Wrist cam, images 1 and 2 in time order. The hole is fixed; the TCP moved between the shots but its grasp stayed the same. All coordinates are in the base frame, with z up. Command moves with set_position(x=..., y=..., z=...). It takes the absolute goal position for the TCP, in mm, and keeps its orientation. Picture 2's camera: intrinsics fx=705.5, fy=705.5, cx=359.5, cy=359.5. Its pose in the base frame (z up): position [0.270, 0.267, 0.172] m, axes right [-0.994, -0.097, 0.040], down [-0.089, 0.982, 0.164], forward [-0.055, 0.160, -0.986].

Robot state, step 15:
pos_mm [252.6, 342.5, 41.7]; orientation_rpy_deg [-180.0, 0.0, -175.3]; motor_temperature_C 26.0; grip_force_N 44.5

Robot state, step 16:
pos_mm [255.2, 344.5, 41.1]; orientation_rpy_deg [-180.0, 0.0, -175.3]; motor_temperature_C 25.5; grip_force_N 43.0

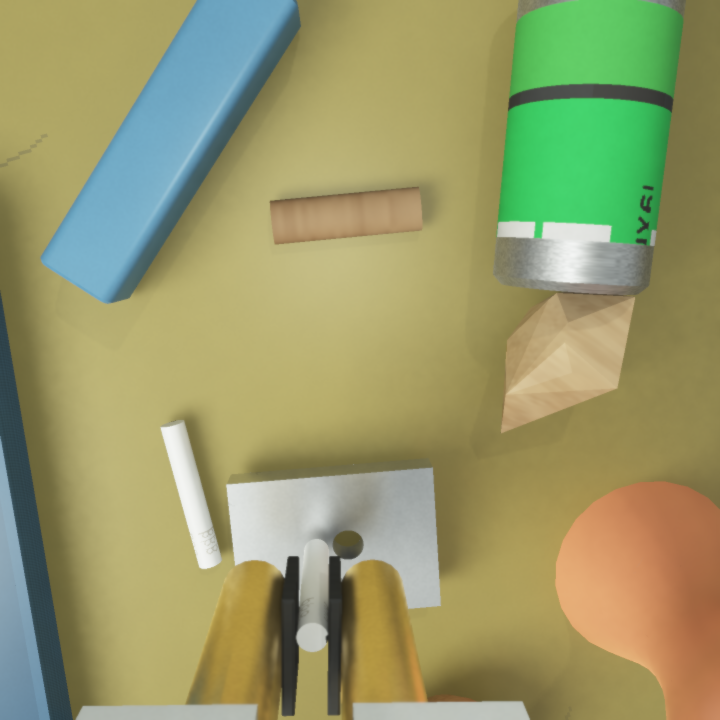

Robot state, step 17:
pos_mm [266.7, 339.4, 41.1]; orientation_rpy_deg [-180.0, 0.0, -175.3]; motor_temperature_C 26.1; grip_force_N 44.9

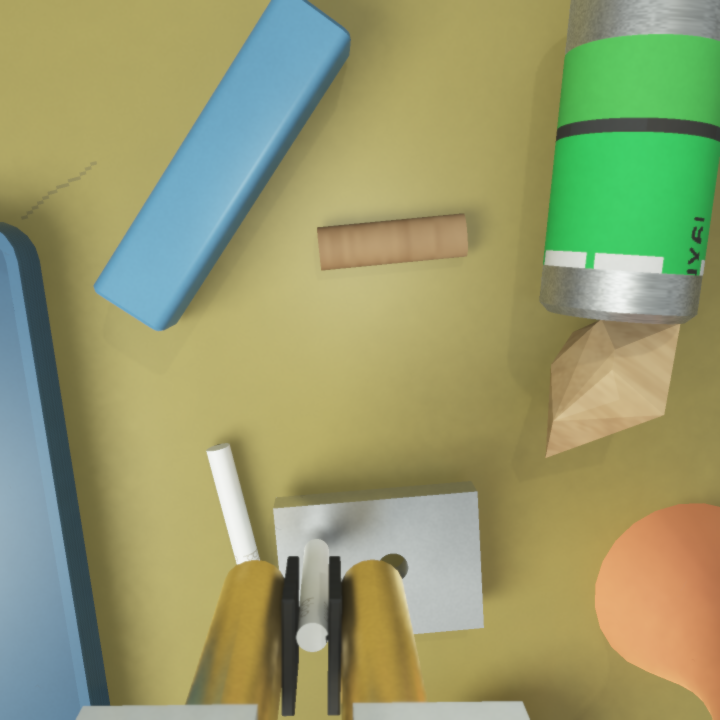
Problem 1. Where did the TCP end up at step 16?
[255.2, 344.5, 41.1]

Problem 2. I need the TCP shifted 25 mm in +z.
set_position(x=266.7, y=339.4, z=66.1)

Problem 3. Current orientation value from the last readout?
[-180.0, 0.0, -175.3]
